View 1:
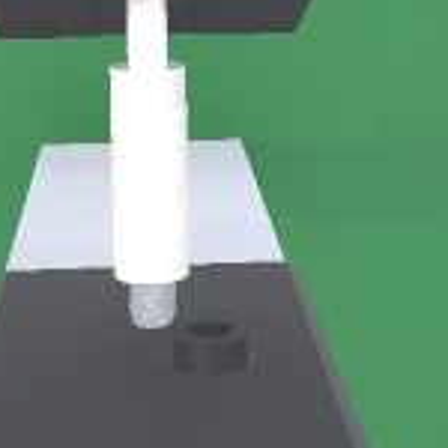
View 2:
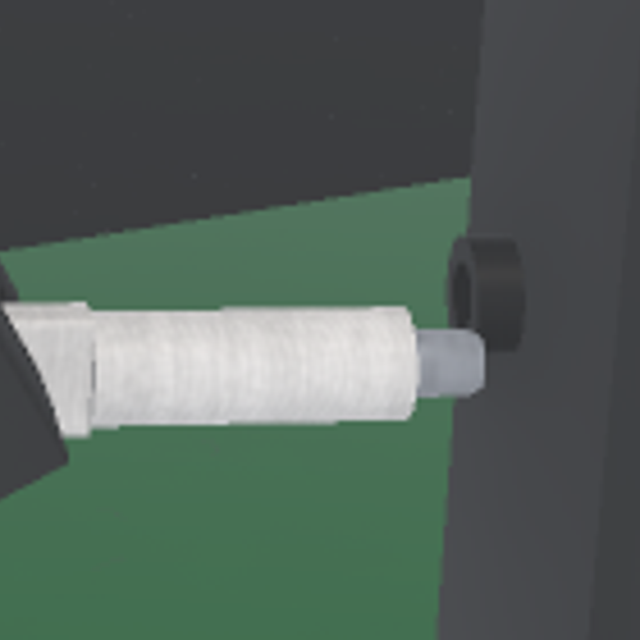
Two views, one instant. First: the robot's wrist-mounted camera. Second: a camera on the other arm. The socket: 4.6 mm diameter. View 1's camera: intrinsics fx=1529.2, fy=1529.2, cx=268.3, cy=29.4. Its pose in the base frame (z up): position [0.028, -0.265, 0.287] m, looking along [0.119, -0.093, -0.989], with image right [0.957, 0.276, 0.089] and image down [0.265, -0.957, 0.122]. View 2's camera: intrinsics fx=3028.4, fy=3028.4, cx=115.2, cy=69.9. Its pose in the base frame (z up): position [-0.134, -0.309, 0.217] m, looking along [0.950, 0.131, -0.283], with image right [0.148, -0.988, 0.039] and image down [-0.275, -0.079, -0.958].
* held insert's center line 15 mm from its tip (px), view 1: (149, 165)
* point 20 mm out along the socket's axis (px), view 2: (148, 301)
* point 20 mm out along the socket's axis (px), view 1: (206, 116)
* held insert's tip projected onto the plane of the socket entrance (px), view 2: (480, 362)
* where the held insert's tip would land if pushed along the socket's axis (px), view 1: (152, 323)
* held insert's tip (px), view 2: (478, 362)
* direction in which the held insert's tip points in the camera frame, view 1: [0.01, 0.99, 0.12]

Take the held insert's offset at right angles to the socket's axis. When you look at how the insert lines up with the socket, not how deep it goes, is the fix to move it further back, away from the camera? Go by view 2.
Yes
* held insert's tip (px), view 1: (152, 322)
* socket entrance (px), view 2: (461, 296)
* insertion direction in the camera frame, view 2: [0.99, 0.00, 0.15]

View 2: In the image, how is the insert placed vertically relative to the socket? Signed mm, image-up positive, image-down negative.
-4.1 mm

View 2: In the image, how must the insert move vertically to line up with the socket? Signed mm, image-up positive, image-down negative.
+4.1 mm

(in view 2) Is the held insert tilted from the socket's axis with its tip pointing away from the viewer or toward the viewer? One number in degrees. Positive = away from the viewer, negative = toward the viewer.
0
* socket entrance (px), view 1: (209, 329)

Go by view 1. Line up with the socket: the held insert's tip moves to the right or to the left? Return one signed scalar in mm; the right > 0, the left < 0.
5.3

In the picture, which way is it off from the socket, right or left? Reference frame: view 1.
left
